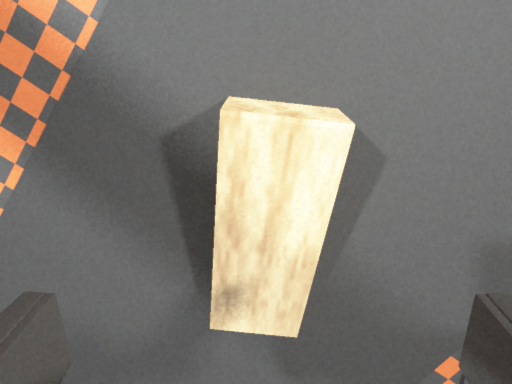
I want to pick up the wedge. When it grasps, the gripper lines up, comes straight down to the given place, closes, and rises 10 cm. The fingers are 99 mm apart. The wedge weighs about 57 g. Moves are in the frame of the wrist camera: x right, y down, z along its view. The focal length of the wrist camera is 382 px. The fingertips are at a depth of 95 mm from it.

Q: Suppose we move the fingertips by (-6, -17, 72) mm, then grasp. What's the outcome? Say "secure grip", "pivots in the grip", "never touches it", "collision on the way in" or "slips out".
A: secure grip

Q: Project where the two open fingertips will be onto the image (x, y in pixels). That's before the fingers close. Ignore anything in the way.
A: (132, 230) and (359, 230)
